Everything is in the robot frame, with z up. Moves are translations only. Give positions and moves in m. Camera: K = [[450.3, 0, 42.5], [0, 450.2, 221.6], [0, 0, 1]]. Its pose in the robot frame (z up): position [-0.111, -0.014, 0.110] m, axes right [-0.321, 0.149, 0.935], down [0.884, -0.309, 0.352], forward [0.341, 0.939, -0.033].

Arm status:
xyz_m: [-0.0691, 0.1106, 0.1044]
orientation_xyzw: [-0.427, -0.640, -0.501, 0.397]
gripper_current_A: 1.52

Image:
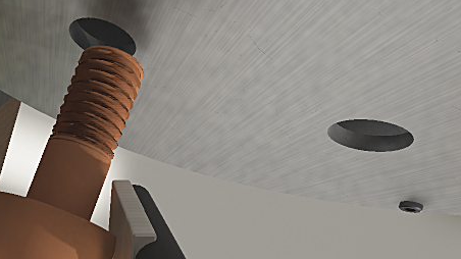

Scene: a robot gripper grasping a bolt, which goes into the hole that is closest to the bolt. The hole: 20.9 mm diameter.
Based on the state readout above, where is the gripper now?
[-0.0691, 0.1106, 0.1044]
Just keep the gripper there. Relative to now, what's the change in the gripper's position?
[0.0000, 0.0000, 0.0000]
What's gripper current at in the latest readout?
1.52 A
